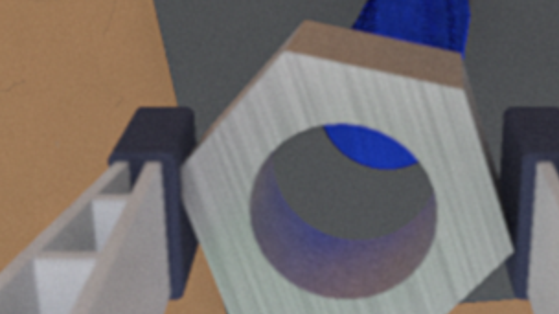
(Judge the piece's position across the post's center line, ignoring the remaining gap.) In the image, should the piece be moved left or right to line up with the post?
Right
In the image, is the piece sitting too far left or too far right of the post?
Left
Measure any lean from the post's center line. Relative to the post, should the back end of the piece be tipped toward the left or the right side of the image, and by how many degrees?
Toward the left side, 2 degrees
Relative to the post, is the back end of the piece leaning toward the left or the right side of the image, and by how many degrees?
Toward the right side, 2 degrees
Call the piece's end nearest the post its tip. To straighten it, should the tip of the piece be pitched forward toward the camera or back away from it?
The tip should be pitched forward toward the camera.
